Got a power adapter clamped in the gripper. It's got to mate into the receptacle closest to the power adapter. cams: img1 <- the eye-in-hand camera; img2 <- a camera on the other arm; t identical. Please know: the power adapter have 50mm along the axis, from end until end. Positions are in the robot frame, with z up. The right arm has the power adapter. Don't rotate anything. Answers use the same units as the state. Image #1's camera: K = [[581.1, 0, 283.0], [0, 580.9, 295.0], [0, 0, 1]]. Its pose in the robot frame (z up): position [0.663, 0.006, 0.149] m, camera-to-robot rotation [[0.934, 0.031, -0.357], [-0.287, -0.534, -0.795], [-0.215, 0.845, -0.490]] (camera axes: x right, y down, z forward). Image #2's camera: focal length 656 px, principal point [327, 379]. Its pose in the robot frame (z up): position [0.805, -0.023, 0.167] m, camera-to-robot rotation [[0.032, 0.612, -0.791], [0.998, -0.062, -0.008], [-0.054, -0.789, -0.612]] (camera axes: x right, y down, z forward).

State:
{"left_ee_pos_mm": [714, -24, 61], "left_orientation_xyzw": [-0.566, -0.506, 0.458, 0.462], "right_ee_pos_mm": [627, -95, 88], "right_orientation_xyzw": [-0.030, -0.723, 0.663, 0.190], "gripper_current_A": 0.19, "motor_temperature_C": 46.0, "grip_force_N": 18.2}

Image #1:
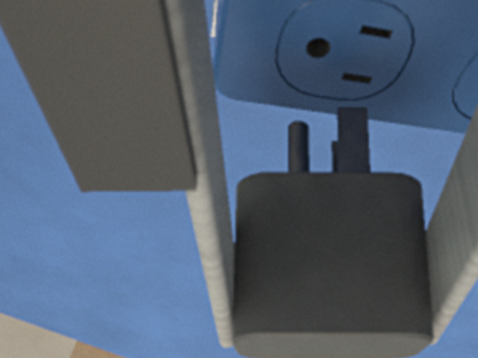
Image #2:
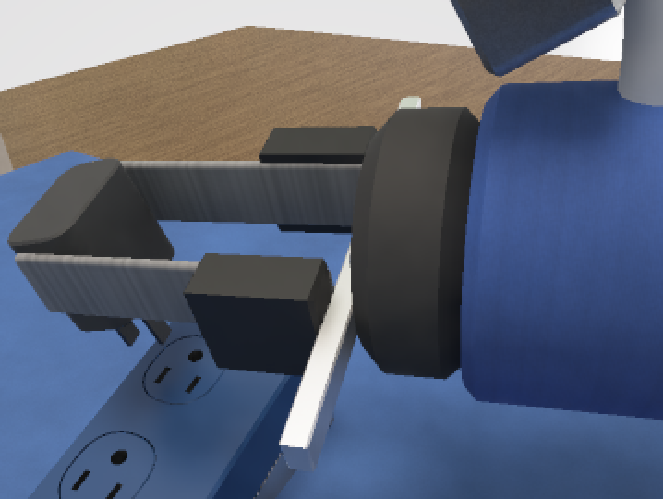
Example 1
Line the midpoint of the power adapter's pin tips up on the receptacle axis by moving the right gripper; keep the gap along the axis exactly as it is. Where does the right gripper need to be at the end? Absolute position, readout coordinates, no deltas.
[633, -89, 87]
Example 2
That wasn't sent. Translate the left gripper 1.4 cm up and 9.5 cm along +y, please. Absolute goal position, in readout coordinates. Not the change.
[714, 71, 75]
